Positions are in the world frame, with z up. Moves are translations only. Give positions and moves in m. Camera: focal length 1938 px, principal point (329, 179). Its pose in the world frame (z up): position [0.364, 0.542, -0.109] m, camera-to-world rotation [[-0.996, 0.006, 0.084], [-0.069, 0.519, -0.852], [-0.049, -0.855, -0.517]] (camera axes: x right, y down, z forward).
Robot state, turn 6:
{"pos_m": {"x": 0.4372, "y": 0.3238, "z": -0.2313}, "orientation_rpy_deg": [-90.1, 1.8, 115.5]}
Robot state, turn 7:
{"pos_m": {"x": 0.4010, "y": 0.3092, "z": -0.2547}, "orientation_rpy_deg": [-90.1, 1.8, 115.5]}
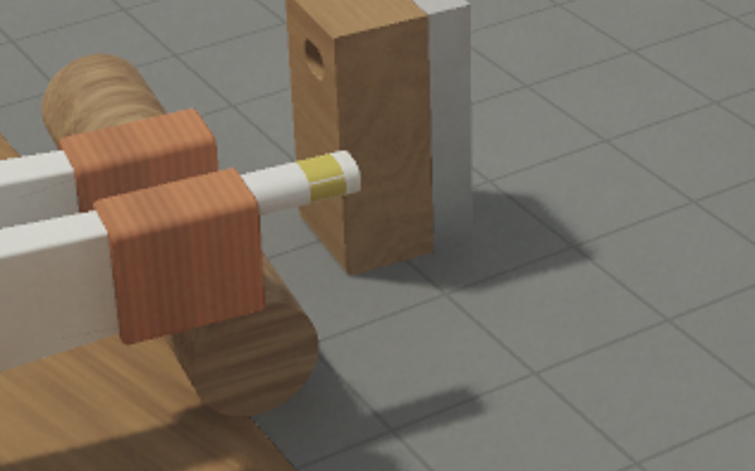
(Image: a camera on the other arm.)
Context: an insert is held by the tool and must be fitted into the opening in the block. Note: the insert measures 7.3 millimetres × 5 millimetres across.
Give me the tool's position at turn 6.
{"x": 0.4372, "y": 0.3238, "z": -0.2313}
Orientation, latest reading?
[-90.1, 1.8, 115.5]
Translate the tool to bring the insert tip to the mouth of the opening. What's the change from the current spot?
{"x": 0.0083, "y": -0.0370, "z": -0.0011}
